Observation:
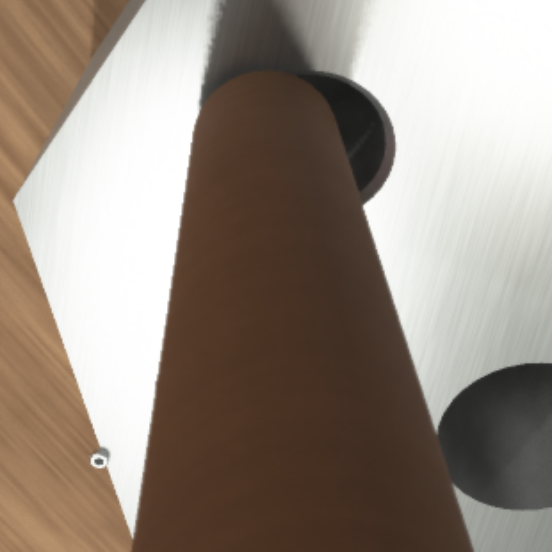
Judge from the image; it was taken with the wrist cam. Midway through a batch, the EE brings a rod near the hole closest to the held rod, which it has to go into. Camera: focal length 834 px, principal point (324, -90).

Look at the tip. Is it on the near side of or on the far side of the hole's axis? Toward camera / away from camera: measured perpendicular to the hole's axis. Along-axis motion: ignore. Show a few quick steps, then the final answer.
Tip at (265, 141), hole at (309, 148)
Gap along the axis ≈ 4.8 mm
Pushed straight in, it lands at (266, 129)
Its miss has a component of 17.7 px to the near side
Scale that way ≈ 4.1 px/mm
Offset = 17.7 / 4.1 = 4.3 mm
Answer: near side
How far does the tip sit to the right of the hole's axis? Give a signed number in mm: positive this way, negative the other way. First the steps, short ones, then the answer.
Tip at (265, 141), hole at (309, 148)
Gap along the axis ≈ 4.8 mm
Pushed straight in, it lands at (266, 129)
Its miss has a component of 43.5 px left
Scale that way ≈ 4.67 px/mm
Offset = 43.5 / 4.67 = 9.3 mm
Answer: -9.3
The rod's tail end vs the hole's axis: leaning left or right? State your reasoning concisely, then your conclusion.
Tip at (265, 141)
50 mm back along its center line: (276, 270)
If it were straight, that would be at (247, 326)
The difference has a component of 26.4 px right
At about 6.7 px/mm, that's 26.4 / 6.7 = 3.9 mm
Its tail end leans asin(3.9 / 50) = 4° that way, so its tip points left
Answer: right
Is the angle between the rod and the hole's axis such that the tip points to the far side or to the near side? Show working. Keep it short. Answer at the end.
If it were straight, the rod would be seen about 33° from end-on
It's seen about 22° from end-on
Its tail end leans 33 - 22 = 11° to the near side, so its tip points to the far side
Answer: far side
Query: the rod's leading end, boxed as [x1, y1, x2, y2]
[191, 70, 337, 211]
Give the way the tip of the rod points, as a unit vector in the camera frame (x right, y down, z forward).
[-0.10, -0.11, 0.99]
